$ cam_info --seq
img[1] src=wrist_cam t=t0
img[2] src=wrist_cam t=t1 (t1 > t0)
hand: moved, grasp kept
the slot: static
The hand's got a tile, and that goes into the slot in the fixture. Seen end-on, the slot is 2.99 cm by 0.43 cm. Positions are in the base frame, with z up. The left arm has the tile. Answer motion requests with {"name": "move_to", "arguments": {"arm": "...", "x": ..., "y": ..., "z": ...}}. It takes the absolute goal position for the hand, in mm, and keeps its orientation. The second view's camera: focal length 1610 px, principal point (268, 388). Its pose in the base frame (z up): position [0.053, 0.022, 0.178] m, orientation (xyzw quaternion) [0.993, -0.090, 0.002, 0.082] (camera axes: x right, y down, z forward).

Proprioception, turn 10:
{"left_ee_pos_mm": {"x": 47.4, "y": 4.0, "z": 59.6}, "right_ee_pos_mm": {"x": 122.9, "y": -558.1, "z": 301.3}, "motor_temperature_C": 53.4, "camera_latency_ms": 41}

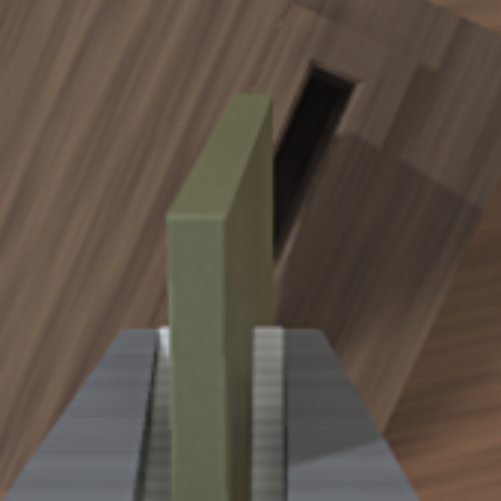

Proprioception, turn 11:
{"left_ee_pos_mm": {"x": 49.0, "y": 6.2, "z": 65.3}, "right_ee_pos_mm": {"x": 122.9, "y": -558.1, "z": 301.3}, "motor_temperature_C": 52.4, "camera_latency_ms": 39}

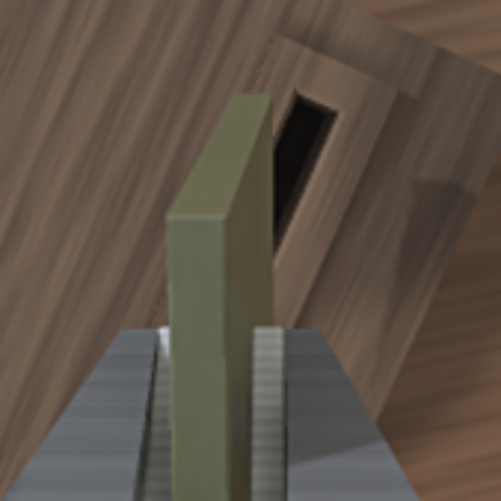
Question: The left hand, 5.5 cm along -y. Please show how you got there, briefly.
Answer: Now at {"x": 49.0, "y": 6.2, "z": 65.3}
Move by {"x": 0.0, "y": -55.0, "z": 0.0}
x: 49.0 + 0.0 = 49.0
y: 6.2 - 55.0 = -48.8
z: 65.3 + 0.0 = 65.3
So: {"name": "move_to", "arguments": {"arm": "left", "x": 49.0, "y": -48.8, "z": 65.3}}

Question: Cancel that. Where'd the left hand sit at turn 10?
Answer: {"x": 47.4, "y": 4.0, "z": 59.6}

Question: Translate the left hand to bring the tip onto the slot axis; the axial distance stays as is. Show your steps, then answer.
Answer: Now at {"x": 49.0, "y": 6.2, "z": 65.3}
Move by {"x": 0.1, "y": -0.1, "z": 0.0}
x: 49.0 + 0.1 = 49.1
y: 6.2 - 0.1 = 6.1
z: 65.3 + 0.0 = 65.3
So: {"name": "move_to", "arguments": {"arm": "left", "x": 49.1, "y": 6.1, "z": 65.3}}
